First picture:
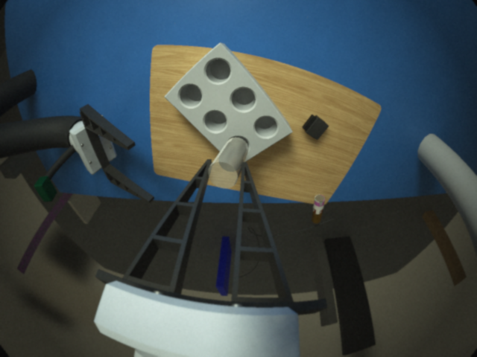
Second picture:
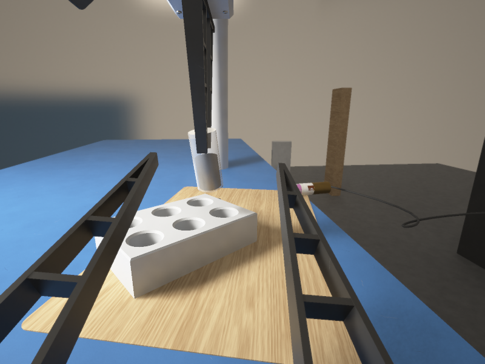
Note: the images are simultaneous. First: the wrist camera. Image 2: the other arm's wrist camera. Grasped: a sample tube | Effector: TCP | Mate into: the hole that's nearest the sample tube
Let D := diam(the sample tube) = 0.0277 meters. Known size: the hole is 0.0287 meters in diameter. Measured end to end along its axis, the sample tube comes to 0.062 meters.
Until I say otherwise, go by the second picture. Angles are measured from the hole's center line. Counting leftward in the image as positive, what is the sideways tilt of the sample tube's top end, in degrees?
6°
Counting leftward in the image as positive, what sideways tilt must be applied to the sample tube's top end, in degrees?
-6°
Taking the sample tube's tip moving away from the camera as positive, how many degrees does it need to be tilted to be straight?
-8°
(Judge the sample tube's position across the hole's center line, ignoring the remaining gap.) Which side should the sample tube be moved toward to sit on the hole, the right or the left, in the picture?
right
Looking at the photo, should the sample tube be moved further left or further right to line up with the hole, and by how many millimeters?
Further right, 13.9 mm
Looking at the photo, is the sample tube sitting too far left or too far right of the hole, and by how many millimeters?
Too far left, 13.9 mm
